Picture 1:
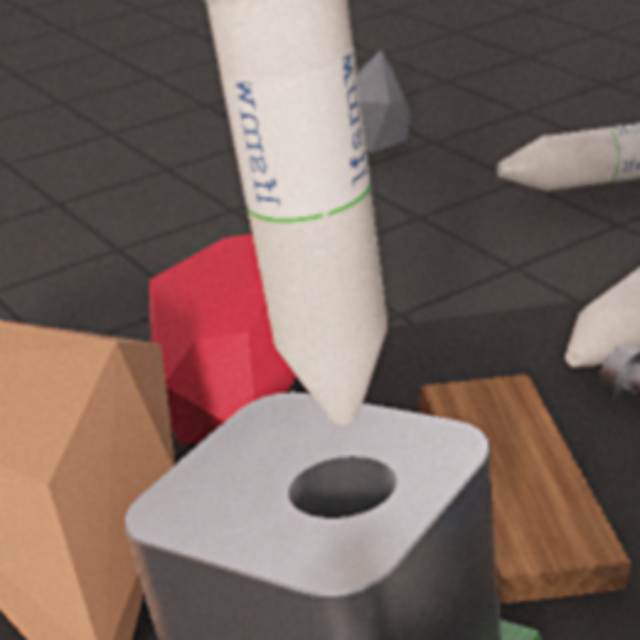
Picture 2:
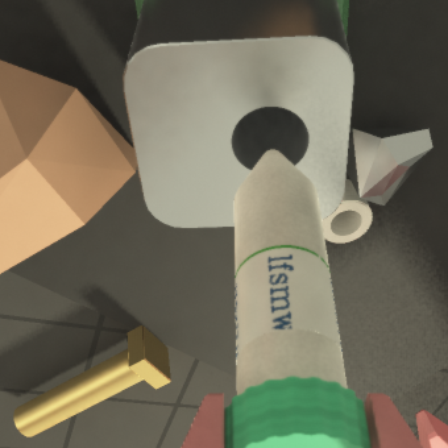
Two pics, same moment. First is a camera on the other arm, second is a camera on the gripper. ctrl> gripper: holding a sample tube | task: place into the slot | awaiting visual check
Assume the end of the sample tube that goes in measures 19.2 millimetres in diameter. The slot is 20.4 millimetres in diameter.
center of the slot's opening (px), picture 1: [342, 486]
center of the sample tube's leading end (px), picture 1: [344, 416]
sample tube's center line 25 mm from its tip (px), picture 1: [323, 291]
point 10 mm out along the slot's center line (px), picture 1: [334, 440]
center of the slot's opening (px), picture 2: [270, 141]
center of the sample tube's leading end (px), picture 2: [272, 157]
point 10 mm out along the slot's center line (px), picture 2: [271, 163]
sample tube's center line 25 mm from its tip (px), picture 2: [277, 225]
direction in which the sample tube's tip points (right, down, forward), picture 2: [0.00, -0.74, 0.67]
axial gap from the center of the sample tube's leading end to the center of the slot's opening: 13 mm
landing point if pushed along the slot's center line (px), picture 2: [270, 129]
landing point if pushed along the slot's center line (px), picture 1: [353, 476]
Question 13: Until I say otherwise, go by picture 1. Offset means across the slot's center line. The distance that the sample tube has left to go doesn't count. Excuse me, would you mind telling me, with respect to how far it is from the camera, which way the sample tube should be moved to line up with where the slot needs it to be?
Nearer the camera
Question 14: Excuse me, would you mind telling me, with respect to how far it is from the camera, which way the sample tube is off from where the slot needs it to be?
Too far from the camera
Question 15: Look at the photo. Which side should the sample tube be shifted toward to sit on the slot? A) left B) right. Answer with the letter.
A
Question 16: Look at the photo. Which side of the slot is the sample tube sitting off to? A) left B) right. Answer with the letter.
B
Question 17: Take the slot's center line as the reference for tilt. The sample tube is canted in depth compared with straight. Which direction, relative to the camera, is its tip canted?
Away from the camera
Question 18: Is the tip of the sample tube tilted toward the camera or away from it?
away
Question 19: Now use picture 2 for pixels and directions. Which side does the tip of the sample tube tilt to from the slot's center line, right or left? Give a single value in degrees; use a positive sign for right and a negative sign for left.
-1
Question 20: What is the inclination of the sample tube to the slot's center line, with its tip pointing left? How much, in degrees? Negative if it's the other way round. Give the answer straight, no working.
1
